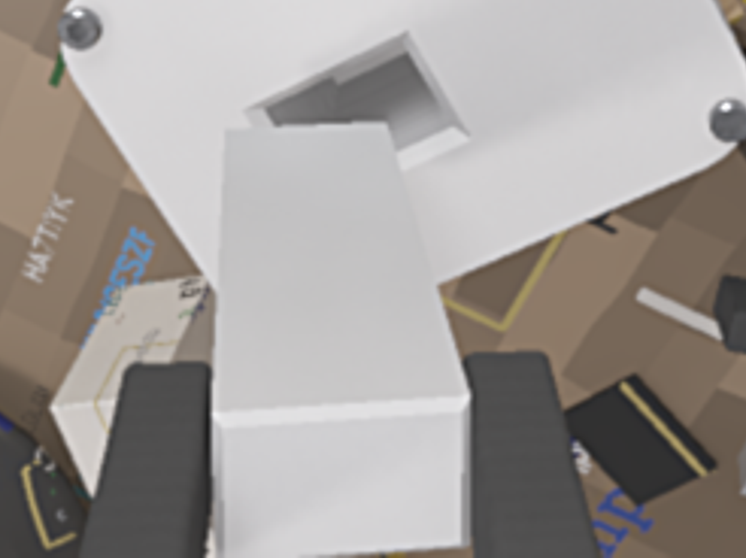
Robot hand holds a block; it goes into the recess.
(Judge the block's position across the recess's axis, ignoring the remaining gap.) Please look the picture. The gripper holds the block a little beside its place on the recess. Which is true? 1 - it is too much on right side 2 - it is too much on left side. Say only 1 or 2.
2

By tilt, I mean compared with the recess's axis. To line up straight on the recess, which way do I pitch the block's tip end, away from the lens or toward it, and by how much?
Toward the lens, 11.2°

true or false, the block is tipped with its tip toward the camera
false

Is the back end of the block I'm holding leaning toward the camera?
Yes.

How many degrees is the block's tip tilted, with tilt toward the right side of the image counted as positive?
-7.8°

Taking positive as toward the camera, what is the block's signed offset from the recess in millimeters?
-4 mm

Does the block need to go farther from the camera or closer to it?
Closer to the camera, by 4 mm.

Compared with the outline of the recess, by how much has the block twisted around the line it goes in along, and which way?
Clockwise, 28.9°.

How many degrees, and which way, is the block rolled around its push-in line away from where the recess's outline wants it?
28.9° clockwise.

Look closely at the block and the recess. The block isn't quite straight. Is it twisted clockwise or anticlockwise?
clockwise
